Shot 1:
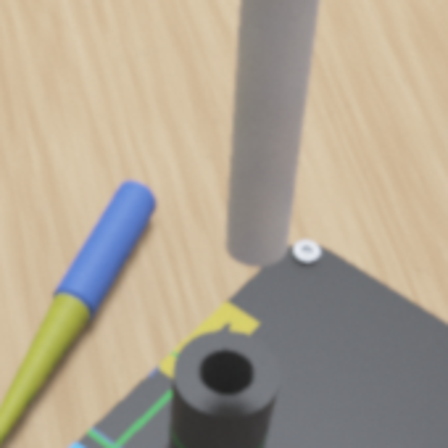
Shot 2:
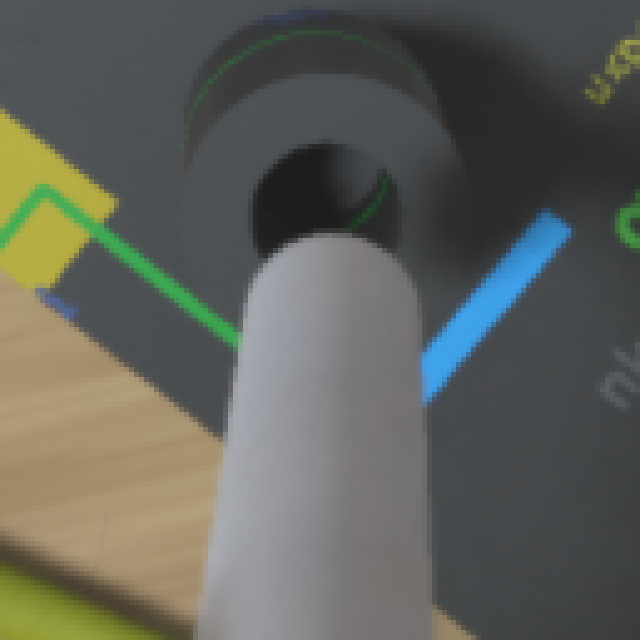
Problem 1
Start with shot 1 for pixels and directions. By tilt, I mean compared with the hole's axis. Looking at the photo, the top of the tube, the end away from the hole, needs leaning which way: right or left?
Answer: right
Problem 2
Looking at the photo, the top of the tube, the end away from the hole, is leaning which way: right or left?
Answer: left
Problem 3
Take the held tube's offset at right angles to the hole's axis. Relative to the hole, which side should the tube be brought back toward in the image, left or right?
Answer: Left
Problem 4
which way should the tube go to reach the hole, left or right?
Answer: left
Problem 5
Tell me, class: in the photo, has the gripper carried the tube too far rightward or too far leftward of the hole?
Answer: It has carried it too far rightward.
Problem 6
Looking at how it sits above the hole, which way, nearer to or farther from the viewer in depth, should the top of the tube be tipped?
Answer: Toward the viewer
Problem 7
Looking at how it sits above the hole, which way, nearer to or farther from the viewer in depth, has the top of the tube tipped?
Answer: Away from the viewer
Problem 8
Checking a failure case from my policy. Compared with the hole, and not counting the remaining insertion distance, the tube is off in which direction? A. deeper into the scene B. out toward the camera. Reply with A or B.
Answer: A
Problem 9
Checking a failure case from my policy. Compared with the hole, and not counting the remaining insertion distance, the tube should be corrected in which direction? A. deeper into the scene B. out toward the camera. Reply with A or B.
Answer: B
